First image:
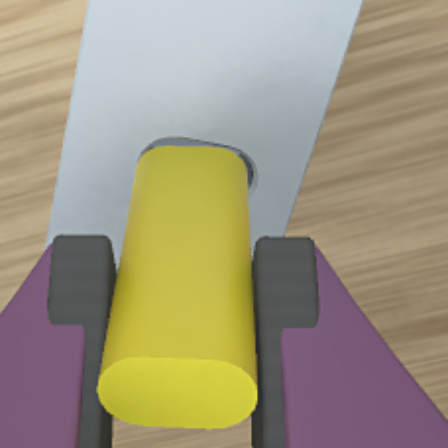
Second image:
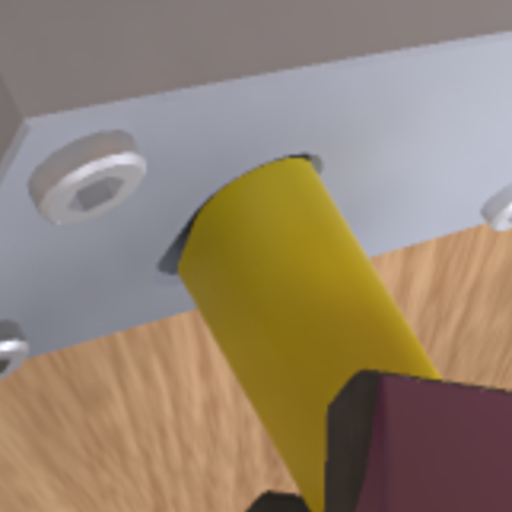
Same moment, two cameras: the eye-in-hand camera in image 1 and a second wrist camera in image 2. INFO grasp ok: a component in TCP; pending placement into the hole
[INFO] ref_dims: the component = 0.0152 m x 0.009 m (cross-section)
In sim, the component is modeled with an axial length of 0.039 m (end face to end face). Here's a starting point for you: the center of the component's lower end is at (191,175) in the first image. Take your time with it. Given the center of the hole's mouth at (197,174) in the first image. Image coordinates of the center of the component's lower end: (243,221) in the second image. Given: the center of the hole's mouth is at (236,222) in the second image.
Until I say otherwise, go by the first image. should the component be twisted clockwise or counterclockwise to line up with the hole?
clockwise
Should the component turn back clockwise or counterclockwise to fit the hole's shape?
clockwise
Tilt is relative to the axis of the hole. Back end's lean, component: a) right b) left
b
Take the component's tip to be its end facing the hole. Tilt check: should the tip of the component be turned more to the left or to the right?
left
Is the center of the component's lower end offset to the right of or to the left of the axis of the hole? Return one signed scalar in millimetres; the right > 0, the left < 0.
-0.8
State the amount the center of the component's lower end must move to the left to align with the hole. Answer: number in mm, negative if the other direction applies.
-0.8
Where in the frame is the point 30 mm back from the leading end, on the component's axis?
(181,327)
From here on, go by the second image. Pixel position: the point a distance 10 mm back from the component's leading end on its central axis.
(313,342)
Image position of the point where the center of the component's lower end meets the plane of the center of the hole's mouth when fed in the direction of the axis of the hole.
(240,216)
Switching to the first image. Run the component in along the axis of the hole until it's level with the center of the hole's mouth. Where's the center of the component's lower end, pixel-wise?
(191,173)
